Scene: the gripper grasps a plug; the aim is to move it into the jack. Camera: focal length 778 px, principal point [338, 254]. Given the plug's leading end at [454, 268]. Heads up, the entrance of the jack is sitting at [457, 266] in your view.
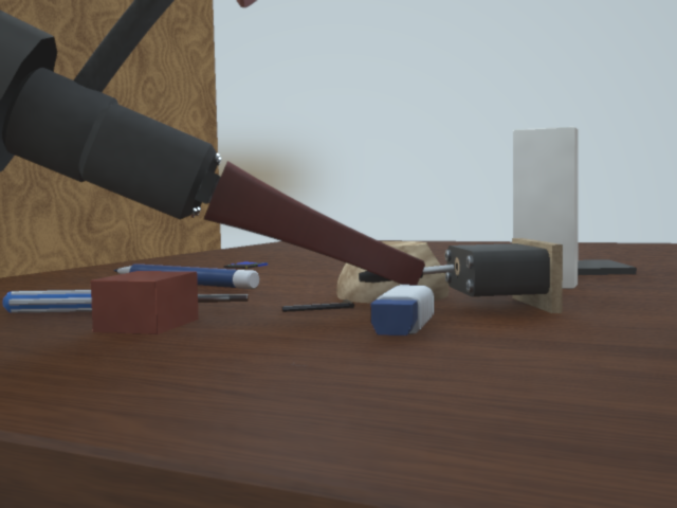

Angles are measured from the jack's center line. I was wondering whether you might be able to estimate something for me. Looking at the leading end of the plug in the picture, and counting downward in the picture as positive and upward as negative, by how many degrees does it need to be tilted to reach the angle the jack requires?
+3°
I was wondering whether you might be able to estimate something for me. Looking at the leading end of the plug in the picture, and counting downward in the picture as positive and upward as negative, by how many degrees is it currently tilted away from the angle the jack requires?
-3°
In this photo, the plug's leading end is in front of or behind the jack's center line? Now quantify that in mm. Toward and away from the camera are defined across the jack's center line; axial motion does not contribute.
2 mm behind
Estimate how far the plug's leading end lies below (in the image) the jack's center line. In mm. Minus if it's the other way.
+1
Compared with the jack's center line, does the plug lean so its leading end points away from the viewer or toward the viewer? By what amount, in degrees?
1 deg away
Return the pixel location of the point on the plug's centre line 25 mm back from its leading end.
[408, 272]
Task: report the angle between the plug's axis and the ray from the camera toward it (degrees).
74
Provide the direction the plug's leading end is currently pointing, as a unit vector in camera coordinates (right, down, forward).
[0.99, -0.09, 0.14]
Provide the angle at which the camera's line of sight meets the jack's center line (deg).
74
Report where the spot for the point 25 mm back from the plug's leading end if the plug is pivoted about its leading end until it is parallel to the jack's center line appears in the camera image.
[407, 269]
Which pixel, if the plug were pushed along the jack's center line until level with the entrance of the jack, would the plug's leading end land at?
[456, 268]
